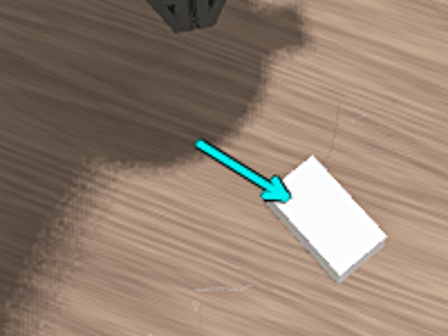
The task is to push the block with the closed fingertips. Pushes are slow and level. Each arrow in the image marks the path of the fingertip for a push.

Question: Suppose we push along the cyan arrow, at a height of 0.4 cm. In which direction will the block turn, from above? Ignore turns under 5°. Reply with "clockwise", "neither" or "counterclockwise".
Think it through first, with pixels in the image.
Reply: The push goes from (199, 143) to (285, 196).
In the image, it goes mostly right.
The center of mass is at (325, 220).
The push's line passes through the center of mass.
Pushing right, through the center of mass, slides it with almost no turn.
Answer: neither
